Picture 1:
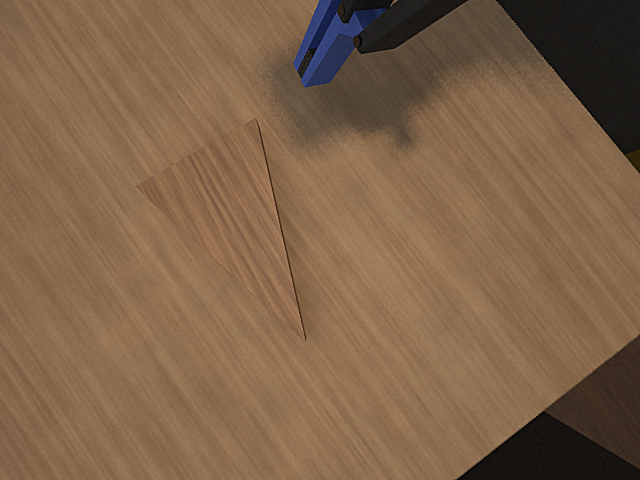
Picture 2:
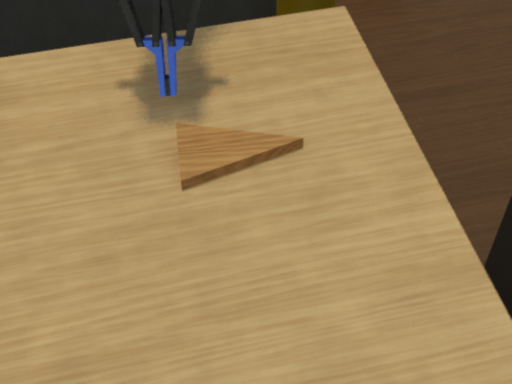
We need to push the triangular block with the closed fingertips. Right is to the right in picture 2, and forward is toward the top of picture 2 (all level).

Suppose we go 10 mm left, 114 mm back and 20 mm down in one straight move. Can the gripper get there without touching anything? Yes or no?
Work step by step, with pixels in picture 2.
Path of the gripper's tip: (168, 93) to (150, 192)
Height above the table: 18 mm to -2 mm
After 83 mm, a finger hits the table at (159, 159).
Answer: No
